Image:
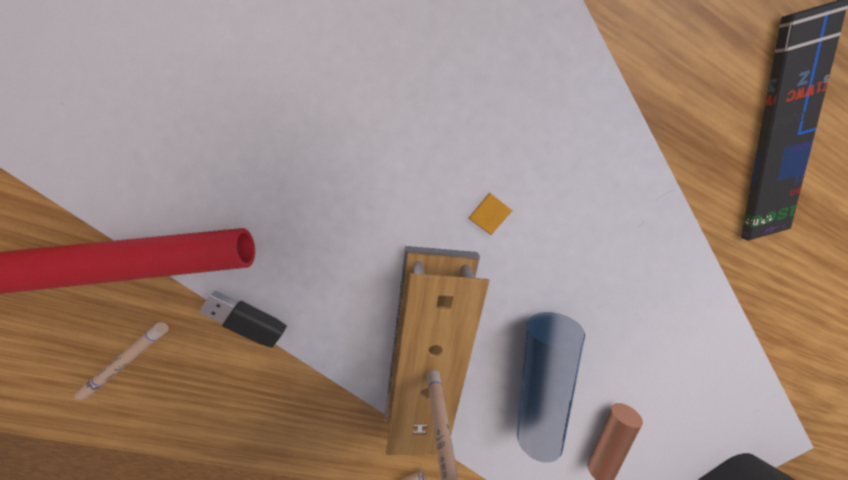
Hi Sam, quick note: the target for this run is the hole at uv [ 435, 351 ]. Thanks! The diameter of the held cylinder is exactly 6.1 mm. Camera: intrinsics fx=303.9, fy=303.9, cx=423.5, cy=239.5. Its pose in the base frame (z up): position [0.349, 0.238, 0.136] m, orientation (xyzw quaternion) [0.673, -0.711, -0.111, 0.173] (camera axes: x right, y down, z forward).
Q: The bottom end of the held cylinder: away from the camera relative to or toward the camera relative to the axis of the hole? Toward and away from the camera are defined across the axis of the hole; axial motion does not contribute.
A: Away
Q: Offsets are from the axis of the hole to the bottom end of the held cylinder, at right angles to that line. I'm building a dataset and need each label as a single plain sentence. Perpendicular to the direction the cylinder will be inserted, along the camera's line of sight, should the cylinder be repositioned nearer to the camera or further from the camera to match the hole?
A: It should be repositioned nearer to the camera.
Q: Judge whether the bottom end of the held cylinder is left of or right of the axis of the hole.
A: Left
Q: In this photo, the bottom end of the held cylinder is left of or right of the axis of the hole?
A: Left
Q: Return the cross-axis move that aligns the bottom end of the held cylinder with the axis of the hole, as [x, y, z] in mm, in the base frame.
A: [12.6, -1.5, 0.0]
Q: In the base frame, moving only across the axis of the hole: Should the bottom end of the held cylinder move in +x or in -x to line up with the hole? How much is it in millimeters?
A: 13 mm +x
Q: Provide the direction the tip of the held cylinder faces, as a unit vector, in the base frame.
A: [0.00, 0.00, -1.00]
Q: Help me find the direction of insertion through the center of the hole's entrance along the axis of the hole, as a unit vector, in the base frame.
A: [0.00, 0.00, -1.00]
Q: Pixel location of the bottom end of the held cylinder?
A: (433, 375)
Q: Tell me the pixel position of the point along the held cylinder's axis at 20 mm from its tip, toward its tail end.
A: (439, 413)
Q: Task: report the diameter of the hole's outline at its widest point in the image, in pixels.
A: 14
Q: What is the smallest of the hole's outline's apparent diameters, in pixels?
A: 10
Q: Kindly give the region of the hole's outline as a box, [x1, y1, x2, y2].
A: [428, 345, 442, 356]
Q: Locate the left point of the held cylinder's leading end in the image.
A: (427, 376)
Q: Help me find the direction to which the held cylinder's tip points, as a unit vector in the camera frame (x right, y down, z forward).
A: [-0.10, -0.39, 0.92]
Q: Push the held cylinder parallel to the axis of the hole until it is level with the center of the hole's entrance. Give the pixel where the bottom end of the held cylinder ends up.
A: (432, 371)
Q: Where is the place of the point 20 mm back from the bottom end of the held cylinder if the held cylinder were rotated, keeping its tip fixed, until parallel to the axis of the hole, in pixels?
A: (439, 413)
